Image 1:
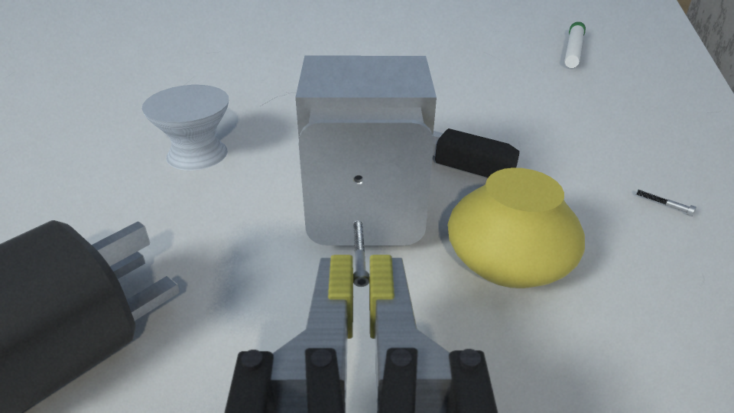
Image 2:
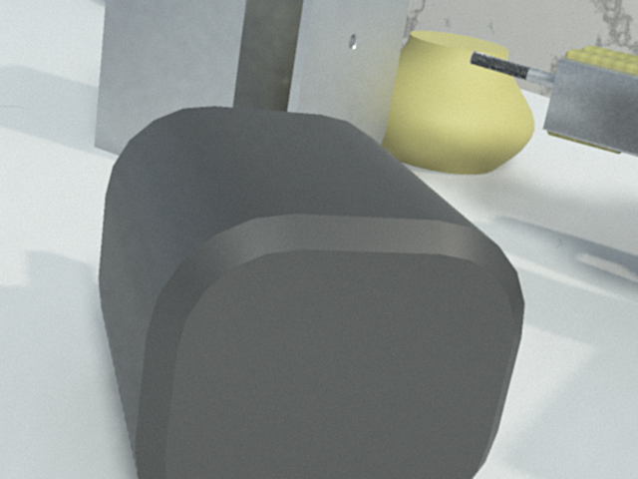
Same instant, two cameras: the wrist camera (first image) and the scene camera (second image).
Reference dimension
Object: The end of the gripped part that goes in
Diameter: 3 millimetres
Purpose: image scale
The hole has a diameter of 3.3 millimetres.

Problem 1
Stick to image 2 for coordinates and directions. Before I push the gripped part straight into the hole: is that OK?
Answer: No. Swing the gripped part's rear end 3 degrees up in the image and 3 degrees toward the camera, pivoting on its leading end. Shift the gripped part 3 mm down in the image and 1 mm away from the camera. Then slide it straight in.
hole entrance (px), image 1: (358, 179)
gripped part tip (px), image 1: (357, 223)
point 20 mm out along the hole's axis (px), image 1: (358, 214)
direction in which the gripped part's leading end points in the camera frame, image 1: [-0.05, -0.64, 0.76]
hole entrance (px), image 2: (353, 42)
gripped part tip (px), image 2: (472, 57)
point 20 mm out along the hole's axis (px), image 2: (432, 62)
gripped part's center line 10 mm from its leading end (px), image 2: (516, 70)
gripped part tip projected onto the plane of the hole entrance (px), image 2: (355, 28)
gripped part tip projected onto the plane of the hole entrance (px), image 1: (358, 172)

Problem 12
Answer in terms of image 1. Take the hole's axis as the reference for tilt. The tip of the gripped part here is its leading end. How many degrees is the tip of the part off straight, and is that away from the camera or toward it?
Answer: 3°, toward the camera

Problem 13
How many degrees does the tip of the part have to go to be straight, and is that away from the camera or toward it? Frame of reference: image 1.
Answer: 3°, away from the camera

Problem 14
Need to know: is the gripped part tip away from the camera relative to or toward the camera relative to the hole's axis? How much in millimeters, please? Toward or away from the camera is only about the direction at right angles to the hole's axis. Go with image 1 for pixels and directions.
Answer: 3 mm toward

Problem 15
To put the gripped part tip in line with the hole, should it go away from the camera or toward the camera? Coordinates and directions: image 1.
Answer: away
